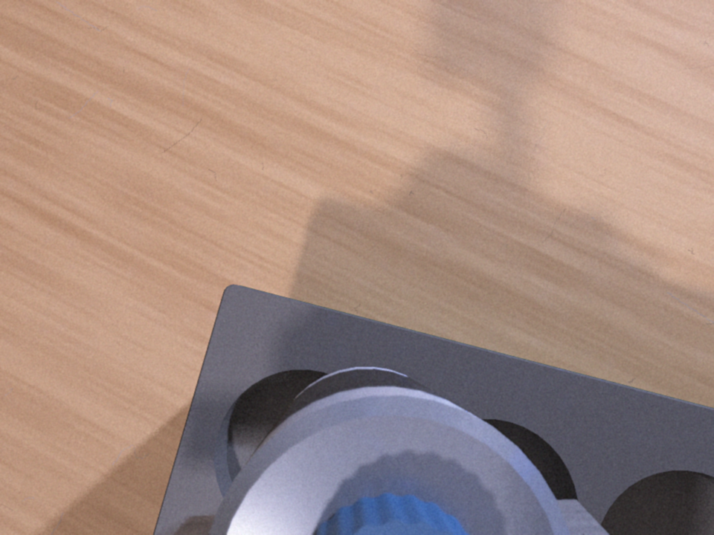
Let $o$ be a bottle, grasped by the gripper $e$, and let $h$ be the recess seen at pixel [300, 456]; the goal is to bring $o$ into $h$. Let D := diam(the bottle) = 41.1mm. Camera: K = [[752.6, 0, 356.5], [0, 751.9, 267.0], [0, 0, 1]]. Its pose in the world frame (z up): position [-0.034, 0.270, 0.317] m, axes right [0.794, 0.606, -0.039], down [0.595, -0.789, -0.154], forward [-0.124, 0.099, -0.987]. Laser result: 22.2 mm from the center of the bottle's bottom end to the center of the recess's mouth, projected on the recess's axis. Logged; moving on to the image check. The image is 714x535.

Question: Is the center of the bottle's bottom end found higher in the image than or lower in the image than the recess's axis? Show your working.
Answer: Leading end at [365, 462], recess at [300, 456]
Gap along the axis ≈ 22.2 mm
Pushed straight in, it lands at [368, 453]
Its miss has a component of 3.6 px toward the top of the picture
Scale that way ≈ 4.21 px/mm
Offset = 3.6 / 4.21 = 0.9 mm
Final answer: Higher
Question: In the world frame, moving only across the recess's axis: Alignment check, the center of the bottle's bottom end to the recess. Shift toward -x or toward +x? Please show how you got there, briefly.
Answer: Move to the right ≈ -16.6 mm, along [0.79, 0.61, 0.00]
Move toward the bottom of the picture ≈ 0.9 mm, along [0.61, -0.79, 0.00]
x: -16.6 × 0.79 + 0.9 × 0.61 = -12.6 mm
Final answer: -x
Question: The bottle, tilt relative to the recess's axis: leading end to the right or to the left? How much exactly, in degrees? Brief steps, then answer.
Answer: Leading end at [365, 462]
50 mm back along its center line: [376, 519]
If it were straight, that would be at [356, 497]
The difference has a component of 20.7 px to the right
At about 6.74 px/mm, that's 20.7 / 6.74 = 3.1 mm
Its tail end leans asin(3.1 / 50) = 4° that way, so its leading end points to the left
Final answer: Left, 4°
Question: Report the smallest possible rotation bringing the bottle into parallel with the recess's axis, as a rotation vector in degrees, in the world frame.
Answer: [-1, -5, 0]
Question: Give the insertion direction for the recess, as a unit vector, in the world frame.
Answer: [0.00, 0.00, -1.00]
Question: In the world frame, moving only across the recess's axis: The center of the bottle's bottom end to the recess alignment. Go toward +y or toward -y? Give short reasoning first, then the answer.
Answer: Move to the right ≈ -16.6 mm, along [0.79, 0.61, 0.00]
Move toward the bottom of the picture ≈ 0.9 mm, along [0.61, -0.79, 0.00]
y: -16.6 × 0.61 + 0.9 × -0.79 = -10.8 mm
Final answer: -y
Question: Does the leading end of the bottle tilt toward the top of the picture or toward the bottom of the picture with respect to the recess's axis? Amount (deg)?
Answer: Up, 4°
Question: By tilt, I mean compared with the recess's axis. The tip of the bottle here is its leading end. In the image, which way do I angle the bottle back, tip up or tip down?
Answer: Tip down
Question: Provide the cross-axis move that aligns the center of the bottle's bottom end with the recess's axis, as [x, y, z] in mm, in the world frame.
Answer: [-12.7, -10.7, 0.0]
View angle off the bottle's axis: 10°
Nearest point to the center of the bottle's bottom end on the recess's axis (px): [288, 466]
